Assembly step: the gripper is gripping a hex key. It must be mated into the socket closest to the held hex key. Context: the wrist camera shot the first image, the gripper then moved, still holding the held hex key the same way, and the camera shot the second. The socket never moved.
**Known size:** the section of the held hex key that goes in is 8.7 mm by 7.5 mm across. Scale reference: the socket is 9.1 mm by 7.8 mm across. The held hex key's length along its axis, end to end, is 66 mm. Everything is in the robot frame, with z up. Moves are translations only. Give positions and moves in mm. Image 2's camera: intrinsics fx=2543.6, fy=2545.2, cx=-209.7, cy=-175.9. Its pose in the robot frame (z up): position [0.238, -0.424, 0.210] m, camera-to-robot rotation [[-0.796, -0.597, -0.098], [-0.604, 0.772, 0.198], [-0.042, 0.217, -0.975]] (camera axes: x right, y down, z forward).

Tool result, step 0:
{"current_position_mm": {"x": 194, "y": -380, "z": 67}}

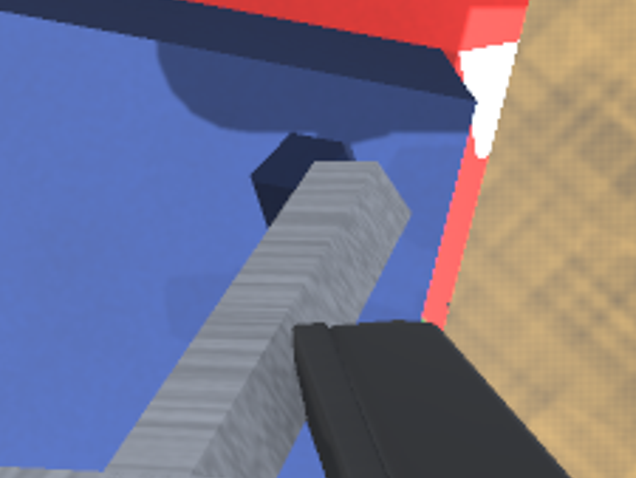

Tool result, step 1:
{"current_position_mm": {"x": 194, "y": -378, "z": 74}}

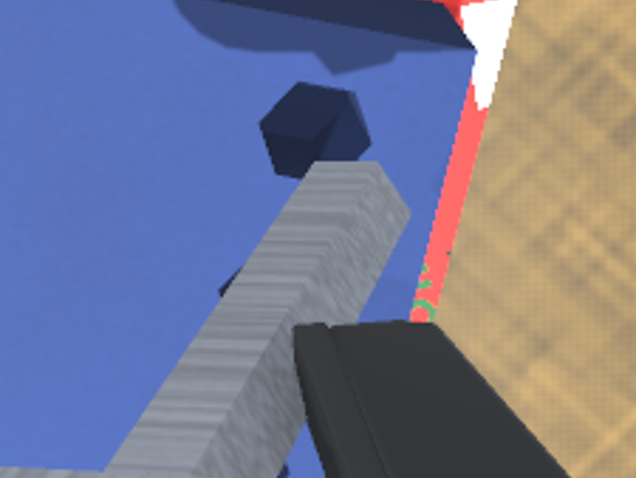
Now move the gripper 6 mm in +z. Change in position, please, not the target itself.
{"x": 0, "y": 0, "z": 6}
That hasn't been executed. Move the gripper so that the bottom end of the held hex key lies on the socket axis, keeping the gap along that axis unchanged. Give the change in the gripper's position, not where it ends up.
{"x": -1, "y": 0, "z": 0}
